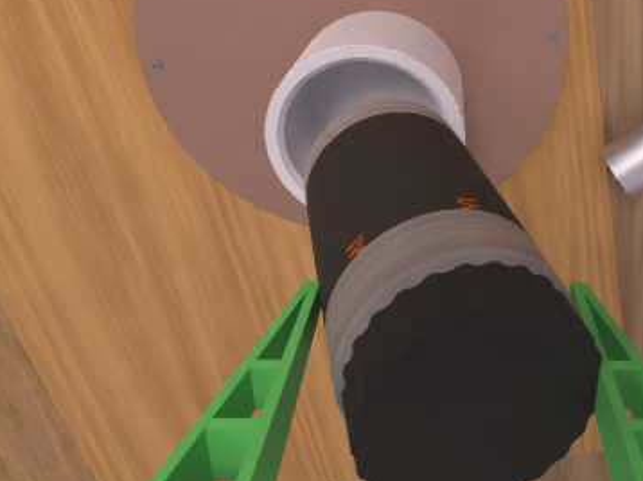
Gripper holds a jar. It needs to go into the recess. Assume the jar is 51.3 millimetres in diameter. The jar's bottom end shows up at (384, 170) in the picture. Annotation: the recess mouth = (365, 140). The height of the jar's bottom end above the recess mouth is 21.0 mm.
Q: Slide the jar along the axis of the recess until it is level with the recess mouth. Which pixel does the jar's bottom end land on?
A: (390, 142)

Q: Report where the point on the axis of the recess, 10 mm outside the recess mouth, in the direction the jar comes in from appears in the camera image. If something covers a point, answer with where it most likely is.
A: (361, 153)

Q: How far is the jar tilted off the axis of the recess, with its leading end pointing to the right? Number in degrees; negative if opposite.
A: -16.0

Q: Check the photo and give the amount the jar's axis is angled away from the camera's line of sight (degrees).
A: 29.9°

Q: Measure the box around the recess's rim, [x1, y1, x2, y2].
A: [282, 63, 446, 211]

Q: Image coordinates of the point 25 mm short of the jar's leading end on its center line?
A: (401, 211)

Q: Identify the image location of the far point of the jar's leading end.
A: (369, 234)

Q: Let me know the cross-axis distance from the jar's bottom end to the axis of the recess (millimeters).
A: 8.9 mm
